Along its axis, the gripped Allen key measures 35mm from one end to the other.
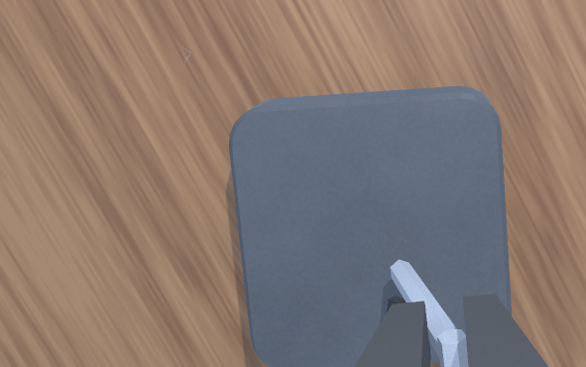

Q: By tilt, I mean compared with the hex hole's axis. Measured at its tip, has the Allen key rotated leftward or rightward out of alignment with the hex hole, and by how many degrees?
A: Leftward, 17°
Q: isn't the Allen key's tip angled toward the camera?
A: no
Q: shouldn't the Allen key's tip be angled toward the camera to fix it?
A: yes
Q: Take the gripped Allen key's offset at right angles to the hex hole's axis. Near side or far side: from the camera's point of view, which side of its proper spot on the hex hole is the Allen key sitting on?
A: Near side
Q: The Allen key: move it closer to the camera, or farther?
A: Farther
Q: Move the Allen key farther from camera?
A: Yes
